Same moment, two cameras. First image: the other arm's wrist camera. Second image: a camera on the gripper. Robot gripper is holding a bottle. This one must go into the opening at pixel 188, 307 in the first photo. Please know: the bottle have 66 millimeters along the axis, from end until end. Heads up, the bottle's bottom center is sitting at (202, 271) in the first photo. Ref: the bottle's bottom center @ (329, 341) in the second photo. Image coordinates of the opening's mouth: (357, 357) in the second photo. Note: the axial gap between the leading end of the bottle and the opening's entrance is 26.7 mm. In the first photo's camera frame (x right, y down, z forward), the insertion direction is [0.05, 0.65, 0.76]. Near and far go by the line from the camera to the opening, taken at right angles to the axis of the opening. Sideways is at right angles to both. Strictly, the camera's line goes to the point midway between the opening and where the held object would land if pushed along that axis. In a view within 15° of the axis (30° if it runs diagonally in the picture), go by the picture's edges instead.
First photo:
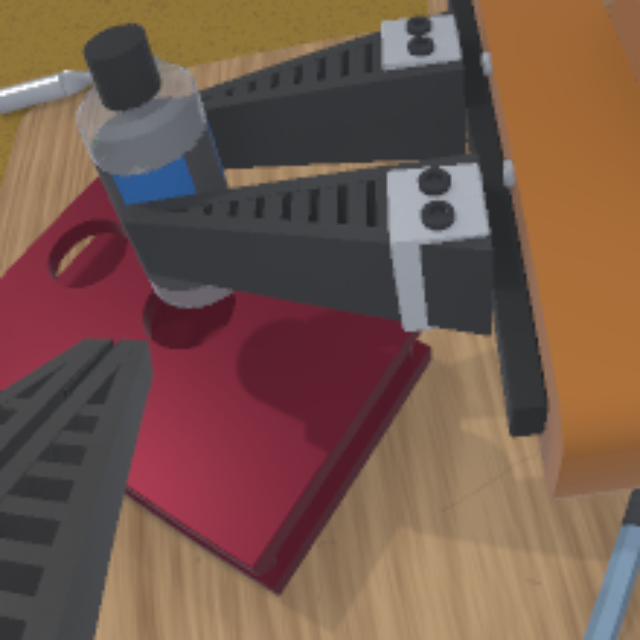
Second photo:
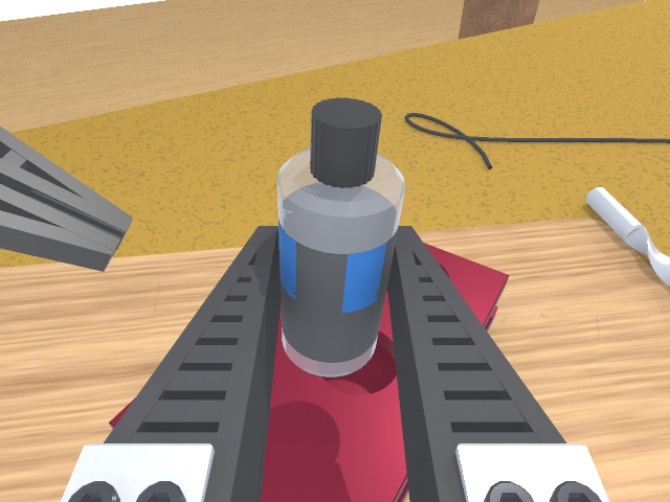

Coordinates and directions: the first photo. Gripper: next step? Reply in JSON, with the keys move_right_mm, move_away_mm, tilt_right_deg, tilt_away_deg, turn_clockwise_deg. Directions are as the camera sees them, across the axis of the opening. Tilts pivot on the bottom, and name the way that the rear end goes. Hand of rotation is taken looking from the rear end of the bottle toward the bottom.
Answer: {"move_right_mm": -7.6, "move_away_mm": 14.5, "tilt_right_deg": -1, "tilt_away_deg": -3, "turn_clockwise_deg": 0}
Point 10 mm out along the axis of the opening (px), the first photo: (177, 286)
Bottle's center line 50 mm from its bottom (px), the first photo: (137, 107)
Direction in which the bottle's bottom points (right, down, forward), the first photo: [0.06, 0.69, 0.72]
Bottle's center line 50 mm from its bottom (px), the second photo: (341, 186)
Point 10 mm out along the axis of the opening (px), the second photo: (358, 339)
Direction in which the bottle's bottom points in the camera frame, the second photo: [-0.06, 0.75, 0.66]
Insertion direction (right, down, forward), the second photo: [0.00, 0.75, 0.66]
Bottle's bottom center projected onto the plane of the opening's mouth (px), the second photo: (329, 394)
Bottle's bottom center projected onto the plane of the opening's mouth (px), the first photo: (230, 332)
